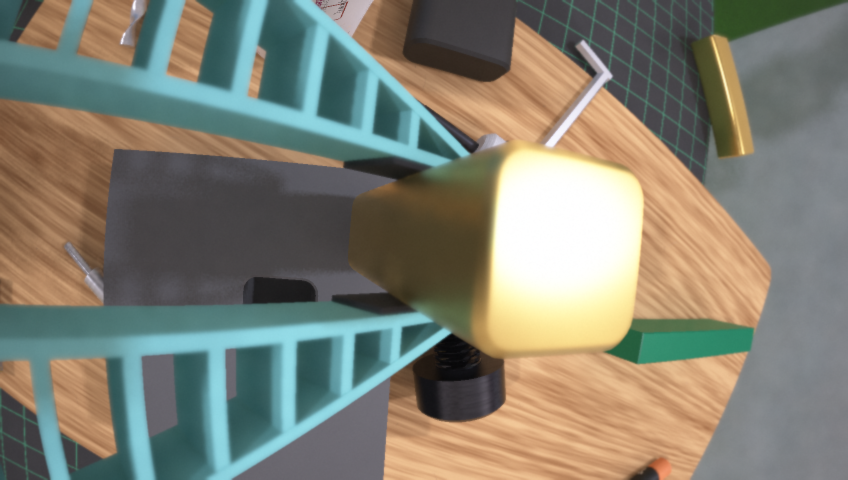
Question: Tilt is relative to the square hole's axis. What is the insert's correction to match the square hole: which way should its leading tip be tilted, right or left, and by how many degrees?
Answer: Right, 2 degrees

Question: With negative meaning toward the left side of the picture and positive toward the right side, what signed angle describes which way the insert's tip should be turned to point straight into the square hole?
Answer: +2°

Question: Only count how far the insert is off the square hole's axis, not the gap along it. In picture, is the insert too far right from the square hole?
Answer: Yes

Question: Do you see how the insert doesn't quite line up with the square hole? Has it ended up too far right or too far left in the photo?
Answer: It's ended up too far right.

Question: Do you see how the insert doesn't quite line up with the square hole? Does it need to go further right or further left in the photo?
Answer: It needs to go further left.

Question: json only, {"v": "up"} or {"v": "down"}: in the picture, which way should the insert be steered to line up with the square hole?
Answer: {"v": "down"}

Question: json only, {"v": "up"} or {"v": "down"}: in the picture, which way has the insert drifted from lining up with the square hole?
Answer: {"v": "up"}
